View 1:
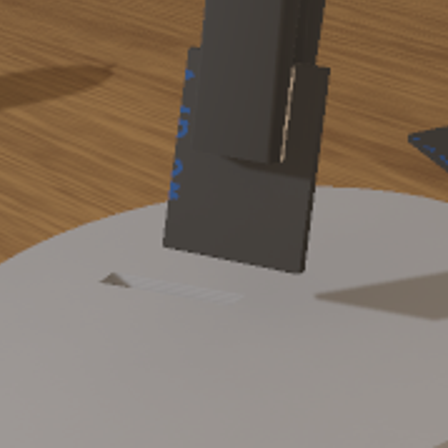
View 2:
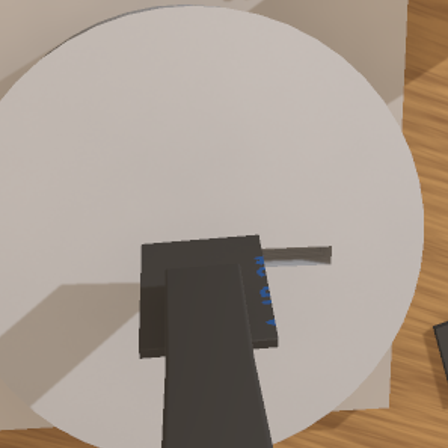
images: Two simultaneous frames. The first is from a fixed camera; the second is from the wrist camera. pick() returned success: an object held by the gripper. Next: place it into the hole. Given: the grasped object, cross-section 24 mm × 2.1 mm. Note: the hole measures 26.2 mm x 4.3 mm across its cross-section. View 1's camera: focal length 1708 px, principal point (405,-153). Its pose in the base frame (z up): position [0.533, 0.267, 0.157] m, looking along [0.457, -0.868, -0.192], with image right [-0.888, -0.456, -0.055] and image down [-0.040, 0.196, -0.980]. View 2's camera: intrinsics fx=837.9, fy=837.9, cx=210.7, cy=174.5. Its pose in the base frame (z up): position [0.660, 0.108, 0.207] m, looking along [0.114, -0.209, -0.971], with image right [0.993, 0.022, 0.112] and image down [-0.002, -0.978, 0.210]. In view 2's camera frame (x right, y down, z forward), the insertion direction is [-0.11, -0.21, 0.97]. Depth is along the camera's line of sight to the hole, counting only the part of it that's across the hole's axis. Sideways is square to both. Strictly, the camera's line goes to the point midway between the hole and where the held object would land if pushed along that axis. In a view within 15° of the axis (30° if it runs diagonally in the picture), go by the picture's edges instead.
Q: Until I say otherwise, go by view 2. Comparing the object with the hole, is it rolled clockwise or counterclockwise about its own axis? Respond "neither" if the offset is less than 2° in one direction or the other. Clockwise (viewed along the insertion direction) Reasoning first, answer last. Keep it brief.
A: Across its leading end, its midline runs from (141,247) to (258,238)
Matched to the hole, that would run from (141,243) to (258,242)
So it's rolled about 5° counterclockwise
=> counterclockwise
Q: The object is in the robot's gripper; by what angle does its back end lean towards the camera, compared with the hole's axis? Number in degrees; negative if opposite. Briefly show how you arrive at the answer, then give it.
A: Leading end at (200,243)
10 mm back along its center line: (202,272)
If it were straight, that would be at (205,258)
The difference has a component of 12.5 px farther from the camera
At about 4.9 px/mm, that's 12.5 / 4.9 = 2.6 mm
Its back end leans asin(2.6 / 10) = 15° that way, so its leading end points closer to the camera
=> -15
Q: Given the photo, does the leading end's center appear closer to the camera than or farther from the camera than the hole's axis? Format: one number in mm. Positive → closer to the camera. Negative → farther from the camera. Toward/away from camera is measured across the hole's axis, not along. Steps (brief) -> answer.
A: View 2: leading end at (200,243), hole at (273,257)
View 1: leading end at (232,260), hole at (171,288)
Let g be the gap along the axis, d the offset away from view 2's camera, and s the offset to the right in view 2
s ≈ -12.6 mm
In view 2 it looks -10.2 mm out along the axis: 0.35 g + 0.93 d + 0.09 s = -10.2
In view 1 it looks 3.1 mm out along the axis: 0.91 g + 0.41 d + 0.08 s = 3.1
Solving: g = 10.7 mm, d = -13.8 mm
=> 13.8
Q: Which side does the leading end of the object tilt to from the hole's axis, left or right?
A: right
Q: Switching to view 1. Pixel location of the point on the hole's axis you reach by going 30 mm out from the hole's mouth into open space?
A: (156,117)
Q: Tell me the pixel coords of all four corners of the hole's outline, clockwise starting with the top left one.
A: (98,282), (113,271), (245,294), (231,306)
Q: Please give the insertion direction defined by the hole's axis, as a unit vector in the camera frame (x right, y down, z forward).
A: [0.06, 0.98, 0.19]
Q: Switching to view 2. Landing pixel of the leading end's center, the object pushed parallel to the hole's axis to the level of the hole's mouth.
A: (195,228)
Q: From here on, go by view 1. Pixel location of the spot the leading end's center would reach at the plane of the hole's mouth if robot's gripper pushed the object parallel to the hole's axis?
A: (237,323)
